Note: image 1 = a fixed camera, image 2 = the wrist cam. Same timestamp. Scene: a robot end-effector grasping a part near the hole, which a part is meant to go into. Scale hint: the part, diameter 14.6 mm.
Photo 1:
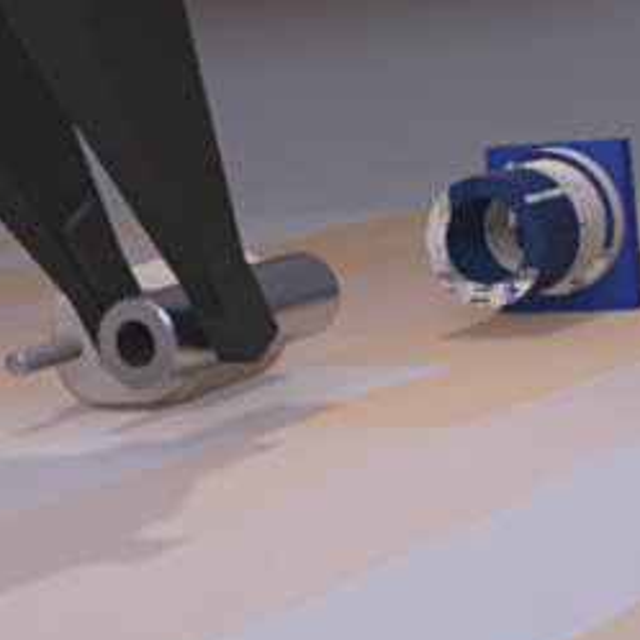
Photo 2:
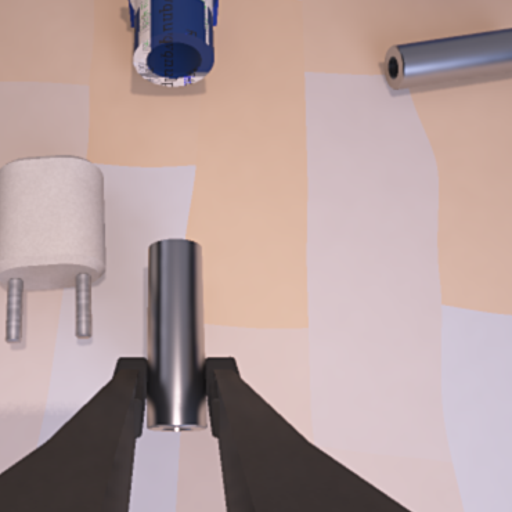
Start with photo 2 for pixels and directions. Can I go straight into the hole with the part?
Yes. It's lined up and straight, so guide it straight in.
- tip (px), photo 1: (303, 294)
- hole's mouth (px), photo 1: (484, 241)
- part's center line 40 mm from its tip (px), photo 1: (161, 336)
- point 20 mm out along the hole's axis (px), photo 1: (432, 256)
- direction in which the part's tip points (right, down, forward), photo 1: [0.45, -0.09, 0.89]
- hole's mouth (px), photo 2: (173, 61)
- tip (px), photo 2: (175, 248)
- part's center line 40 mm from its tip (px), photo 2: (176, 400)
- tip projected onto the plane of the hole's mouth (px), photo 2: (174, 61)
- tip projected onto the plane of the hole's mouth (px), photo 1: (484, 241)

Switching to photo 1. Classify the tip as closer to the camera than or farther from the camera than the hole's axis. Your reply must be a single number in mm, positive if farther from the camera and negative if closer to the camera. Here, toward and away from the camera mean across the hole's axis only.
0.0

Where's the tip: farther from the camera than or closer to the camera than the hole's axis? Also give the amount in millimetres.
0.0 mm
